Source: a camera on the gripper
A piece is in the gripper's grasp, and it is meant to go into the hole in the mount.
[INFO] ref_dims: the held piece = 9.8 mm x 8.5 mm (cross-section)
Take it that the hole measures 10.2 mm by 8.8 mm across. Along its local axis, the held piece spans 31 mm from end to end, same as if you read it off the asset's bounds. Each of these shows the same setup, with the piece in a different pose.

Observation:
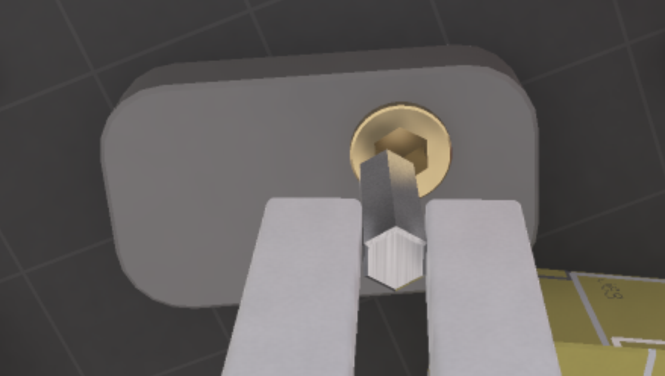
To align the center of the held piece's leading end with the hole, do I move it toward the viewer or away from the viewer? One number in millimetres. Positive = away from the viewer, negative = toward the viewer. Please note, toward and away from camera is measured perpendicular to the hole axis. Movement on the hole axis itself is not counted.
0.0

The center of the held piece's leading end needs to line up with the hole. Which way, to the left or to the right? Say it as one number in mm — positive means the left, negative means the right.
-3.0

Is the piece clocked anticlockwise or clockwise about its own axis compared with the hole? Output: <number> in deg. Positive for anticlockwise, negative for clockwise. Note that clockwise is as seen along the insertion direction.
-4

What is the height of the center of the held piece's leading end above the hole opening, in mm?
8.8 mm

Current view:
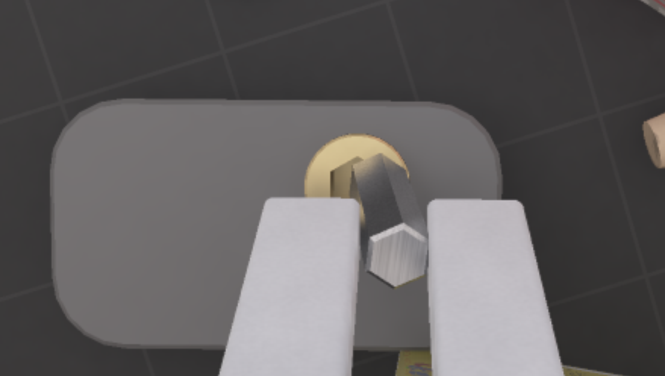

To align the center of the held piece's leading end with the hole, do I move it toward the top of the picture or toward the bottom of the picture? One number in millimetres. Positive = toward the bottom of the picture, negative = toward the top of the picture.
1.2

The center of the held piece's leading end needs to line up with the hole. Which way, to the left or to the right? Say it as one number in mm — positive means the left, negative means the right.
3.2

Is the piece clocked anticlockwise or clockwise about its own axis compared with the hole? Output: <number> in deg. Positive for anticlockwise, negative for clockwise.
-6

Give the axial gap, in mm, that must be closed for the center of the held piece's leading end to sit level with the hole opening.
Can't tell exactly when looking along the axis: roughly 0 to 14 mm. A side view would help.
